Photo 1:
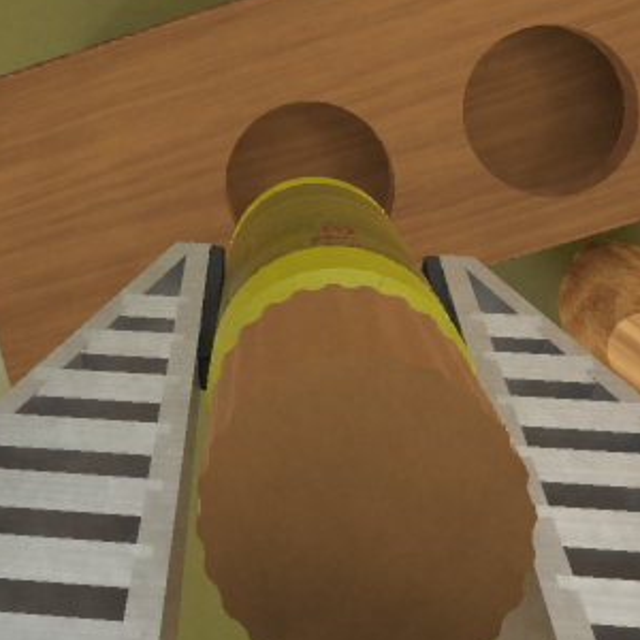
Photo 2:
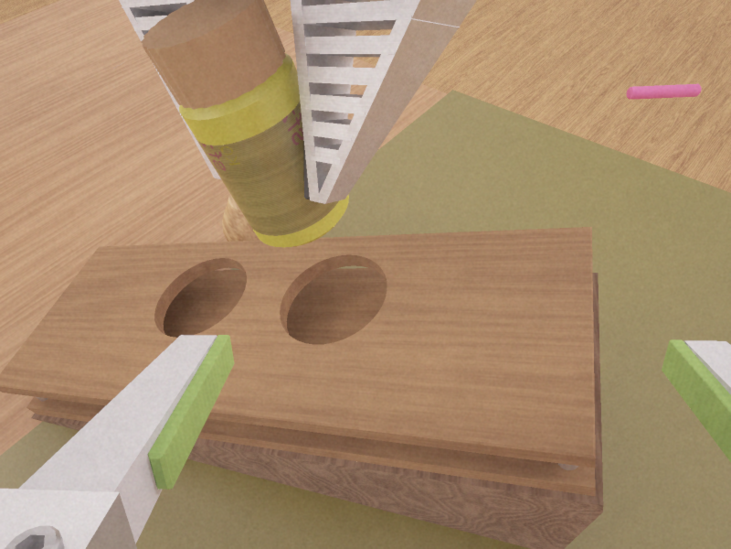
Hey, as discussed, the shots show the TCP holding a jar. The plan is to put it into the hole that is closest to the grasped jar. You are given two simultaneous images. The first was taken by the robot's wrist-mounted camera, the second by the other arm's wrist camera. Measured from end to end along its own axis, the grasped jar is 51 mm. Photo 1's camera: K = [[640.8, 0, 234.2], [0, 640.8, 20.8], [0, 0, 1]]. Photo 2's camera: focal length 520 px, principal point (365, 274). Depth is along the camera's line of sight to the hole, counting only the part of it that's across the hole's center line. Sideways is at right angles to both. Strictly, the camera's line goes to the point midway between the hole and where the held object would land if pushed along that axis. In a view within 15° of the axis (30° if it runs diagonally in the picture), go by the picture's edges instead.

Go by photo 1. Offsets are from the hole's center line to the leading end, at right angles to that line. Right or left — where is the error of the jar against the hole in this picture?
Left
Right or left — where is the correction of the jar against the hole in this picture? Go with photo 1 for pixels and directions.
Right
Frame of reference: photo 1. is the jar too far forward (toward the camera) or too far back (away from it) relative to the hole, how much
too far back, 3.2 mm
